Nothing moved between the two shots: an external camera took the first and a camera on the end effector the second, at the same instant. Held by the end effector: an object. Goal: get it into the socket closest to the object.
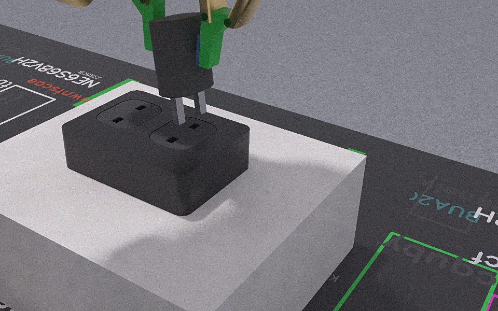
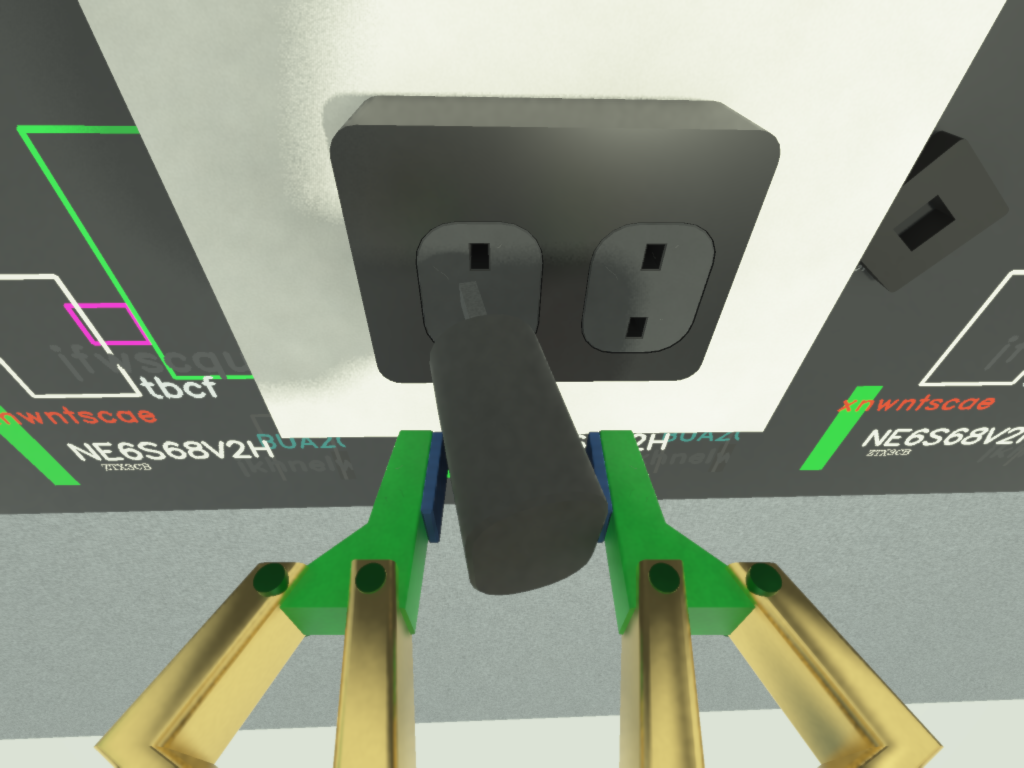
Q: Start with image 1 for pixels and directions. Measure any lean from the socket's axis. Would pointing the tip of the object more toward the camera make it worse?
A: Yes
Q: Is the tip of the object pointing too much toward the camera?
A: Yes
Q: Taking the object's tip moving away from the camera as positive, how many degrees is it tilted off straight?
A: -11.9°
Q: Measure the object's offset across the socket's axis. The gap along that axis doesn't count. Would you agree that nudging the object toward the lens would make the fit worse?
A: No
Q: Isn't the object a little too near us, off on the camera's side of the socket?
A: No
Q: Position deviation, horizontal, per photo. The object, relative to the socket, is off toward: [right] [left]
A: Right
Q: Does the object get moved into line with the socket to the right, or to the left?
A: left
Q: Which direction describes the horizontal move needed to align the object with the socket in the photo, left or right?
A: Left
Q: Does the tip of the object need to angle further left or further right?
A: Further left
